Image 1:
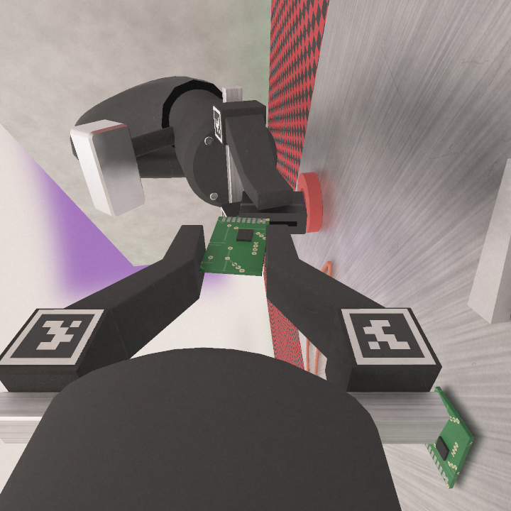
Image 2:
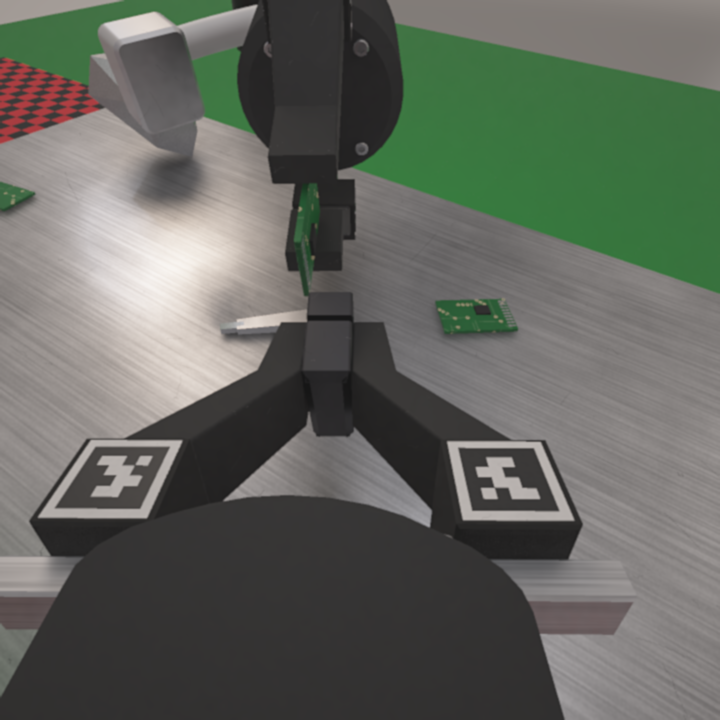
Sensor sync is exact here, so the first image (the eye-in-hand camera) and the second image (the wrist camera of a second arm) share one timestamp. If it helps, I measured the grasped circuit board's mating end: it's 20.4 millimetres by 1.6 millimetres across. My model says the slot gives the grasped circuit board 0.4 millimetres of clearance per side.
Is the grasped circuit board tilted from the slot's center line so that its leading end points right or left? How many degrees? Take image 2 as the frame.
Left, 1.3 degrees
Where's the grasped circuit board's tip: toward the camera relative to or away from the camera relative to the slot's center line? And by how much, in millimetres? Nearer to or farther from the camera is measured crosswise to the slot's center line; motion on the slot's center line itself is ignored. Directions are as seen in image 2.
Toward, 10.6 mm
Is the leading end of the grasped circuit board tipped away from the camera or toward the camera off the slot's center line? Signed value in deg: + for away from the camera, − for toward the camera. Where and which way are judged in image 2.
4.5
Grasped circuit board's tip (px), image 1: (244, 218)
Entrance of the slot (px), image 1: (272, 223)
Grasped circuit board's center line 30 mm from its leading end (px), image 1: (231, 266)
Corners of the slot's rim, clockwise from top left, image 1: (248, 221), (297, 221), (297, 226), (248, 225)
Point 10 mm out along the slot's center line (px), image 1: (273, 236)
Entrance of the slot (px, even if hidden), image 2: (334, 330)
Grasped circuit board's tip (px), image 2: (302, 271)
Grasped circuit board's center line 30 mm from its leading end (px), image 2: (313, 191)
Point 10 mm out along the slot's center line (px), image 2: (335, 302)
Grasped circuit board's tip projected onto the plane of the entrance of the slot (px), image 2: (299, 300)
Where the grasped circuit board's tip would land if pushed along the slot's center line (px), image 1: (245, 207)
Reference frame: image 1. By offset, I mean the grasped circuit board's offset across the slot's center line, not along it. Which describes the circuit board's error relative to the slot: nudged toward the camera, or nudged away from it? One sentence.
It's nudged toward the camera.
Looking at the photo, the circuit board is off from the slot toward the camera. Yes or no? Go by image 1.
Yes
